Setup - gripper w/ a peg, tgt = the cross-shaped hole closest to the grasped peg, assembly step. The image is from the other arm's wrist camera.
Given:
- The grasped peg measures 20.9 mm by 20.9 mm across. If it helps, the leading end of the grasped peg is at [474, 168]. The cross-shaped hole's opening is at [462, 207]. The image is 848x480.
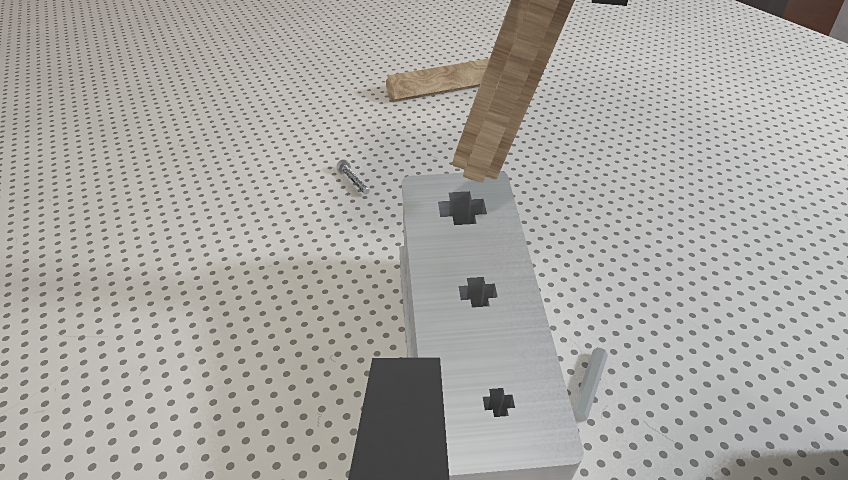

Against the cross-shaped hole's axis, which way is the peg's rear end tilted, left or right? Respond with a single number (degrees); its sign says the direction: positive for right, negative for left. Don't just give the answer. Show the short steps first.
Tip at [474, 168]
50 mm back along its center line: [514, 68]
If it were straight, that would be at [482, 70]
The difference has a component of 32.6 px right
At about 2.57 px/mm, that's 32.6 / 2.57 = 12.7 mm
Its rear end leans asin(12.7 / 50) = 15° that way, so its tip points left
Answer: 15
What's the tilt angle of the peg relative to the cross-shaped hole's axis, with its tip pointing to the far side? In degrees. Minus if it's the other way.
-7
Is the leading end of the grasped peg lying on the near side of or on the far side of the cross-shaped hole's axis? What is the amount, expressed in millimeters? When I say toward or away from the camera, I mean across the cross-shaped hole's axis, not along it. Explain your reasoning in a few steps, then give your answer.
Tip at [474, 168], cross-shaped hole at [462, 207]
Gap along the axis ≈ 24.3 mm
Pushed straight in, it lands at [471, 207]
Its miss has a component of 1.0 px to the far side
Scale that way ≈ 1.46 px/mm
Offset = 1.0 / 1.46 = 0.7 mm
Answer: far side, 0.7 mm
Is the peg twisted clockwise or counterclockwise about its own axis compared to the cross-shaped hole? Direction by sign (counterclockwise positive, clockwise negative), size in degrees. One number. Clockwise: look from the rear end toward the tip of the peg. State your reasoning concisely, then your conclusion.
Across its tip, its midline runs from [454, 162] to [493, 175]
Matched to the cross-shaped hole, that would run from [454, 165] to [493, 172]
So it's rolled about 16° clockwise
Answer: -16
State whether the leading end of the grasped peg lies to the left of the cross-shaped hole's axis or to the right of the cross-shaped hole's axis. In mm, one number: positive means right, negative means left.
4.3
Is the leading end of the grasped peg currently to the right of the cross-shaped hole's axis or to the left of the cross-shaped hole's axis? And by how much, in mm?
right, 4.3 mm
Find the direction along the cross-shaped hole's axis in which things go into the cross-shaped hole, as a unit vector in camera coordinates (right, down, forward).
[0.00, 0.67, 0.74]
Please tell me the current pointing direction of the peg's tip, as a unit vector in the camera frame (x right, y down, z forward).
[-0.26, 0.72, 0.64]
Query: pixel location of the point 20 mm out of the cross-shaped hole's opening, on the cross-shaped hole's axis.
[464, 176]
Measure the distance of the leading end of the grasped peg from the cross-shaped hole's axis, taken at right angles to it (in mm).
4.4 mm
